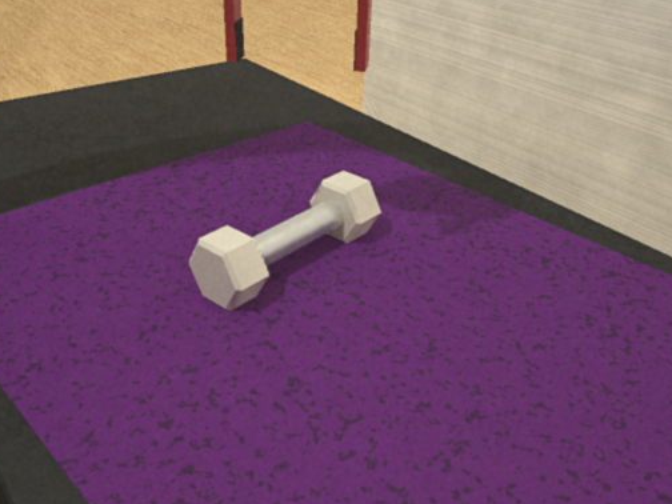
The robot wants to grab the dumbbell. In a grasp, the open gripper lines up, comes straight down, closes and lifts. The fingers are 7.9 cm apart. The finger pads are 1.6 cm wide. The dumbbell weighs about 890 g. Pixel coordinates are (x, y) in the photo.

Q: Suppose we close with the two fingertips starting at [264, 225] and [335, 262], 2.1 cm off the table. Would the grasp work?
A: Yes
